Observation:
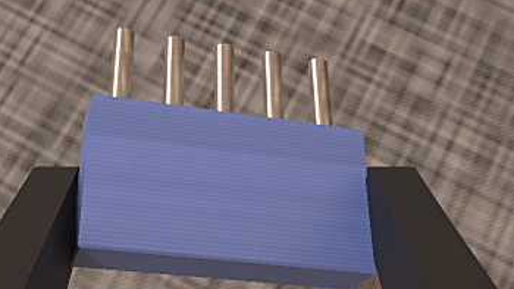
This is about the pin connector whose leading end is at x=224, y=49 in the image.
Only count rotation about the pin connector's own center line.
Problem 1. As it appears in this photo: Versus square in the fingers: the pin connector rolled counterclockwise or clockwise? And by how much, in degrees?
clockwise, 16°
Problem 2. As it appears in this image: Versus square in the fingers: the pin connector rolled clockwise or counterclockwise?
clockwise
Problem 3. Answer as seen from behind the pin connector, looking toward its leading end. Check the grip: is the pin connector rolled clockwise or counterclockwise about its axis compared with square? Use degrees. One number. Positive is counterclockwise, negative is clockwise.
-16
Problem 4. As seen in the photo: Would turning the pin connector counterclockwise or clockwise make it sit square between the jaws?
counterclockwise
